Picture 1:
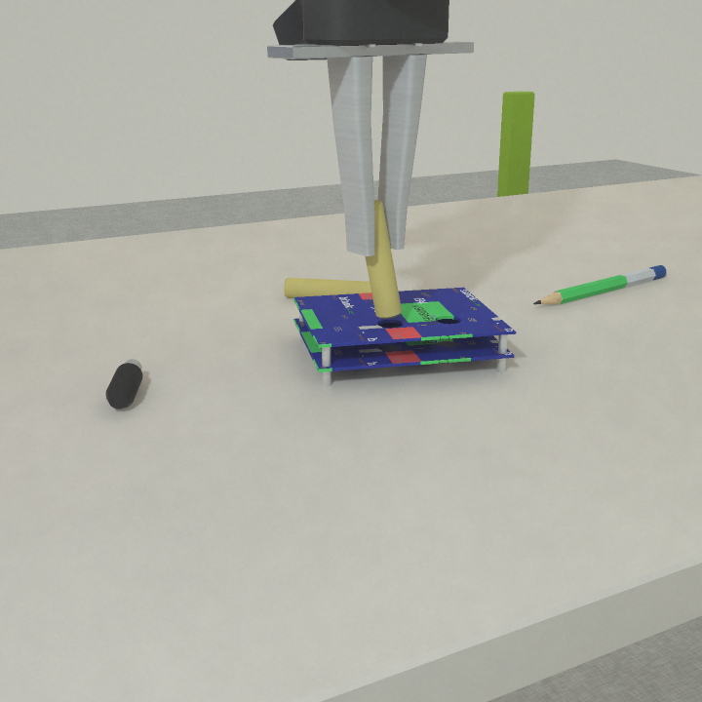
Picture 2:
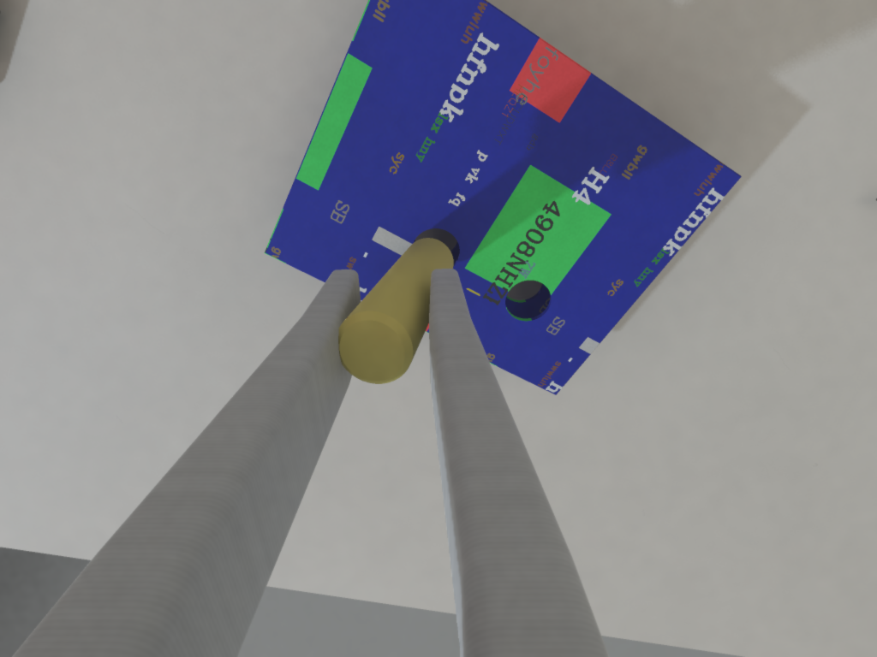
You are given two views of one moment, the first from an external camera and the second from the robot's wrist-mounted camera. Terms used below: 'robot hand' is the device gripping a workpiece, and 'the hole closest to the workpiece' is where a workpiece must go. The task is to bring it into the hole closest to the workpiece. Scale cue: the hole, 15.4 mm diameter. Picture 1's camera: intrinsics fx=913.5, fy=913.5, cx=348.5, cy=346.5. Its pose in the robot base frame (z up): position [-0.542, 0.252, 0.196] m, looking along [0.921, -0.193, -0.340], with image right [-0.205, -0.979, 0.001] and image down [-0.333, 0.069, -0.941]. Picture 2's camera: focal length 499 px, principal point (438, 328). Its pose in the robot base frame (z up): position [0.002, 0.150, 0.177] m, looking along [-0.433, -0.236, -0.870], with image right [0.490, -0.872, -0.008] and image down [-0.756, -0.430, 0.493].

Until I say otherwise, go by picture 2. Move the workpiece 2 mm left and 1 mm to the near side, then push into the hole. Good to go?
Not yet. That move goes the wrong way. Tilt the workpiece's tail end 8° right and 7° to the far side, pivoting on its tip. Move the workpiece 2 mm right and 1 mm to the near side. Then slide it straight in.
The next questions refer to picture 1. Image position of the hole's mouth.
(390, 323)
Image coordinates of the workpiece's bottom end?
(389, 315)
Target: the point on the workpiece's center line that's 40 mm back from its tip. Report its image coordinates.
(377, 249)
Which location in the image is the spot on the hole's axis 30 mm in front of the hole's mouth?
(391, 274)
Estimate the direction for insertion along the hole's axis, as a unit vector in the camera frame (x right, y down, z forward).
[0.00, 0.94, 0.34]
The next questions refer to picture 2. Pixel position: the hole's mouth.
(435, 251)
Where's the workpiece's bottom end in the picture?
(429, 261)
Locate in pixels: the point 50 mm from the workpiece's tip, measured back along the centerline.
(392, 318)
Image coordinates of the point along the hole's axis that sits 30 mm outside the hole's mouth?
(434, 291)
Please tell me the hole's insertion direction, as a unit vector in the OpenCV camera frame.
[0.01, -0.49, 0.87]
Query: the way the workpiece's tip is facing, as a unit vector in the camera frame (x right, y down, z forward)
[0.15, -0.38, 0.92]
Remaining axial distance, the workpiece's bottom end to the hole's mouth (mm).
6 mm
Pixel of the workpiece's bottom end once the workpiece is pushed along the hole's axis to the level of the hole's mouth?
(430, 254)
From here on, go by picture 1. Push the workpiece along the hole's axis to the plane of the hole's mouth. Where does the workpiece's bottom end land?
(389, 324)
